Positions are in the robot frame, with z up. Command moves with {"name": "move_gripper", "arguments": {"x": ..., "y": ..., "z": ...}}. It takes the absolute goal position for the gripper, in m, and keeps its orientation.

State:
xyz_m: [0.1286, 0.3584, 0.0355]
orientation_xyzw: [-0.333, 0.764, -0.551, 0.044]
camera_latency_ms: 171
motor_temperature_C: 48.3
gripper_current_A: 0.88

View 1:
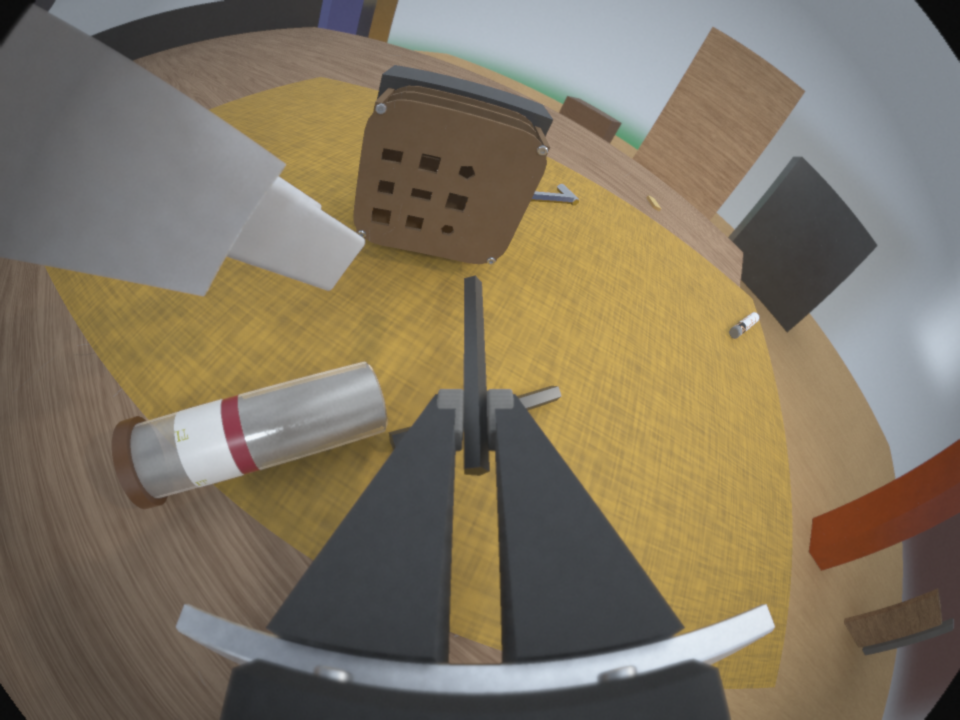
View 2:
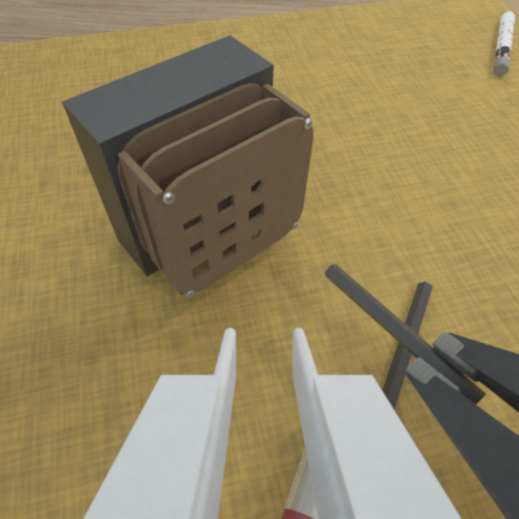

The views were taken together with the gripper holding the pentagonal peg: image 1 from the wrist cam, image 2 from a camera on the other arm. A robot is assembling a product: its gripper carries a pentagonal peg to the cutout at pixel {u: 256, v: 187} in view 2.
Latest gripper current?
0.88 A

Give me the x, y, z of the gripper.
[0.1286, 0.3584, 0.0355]
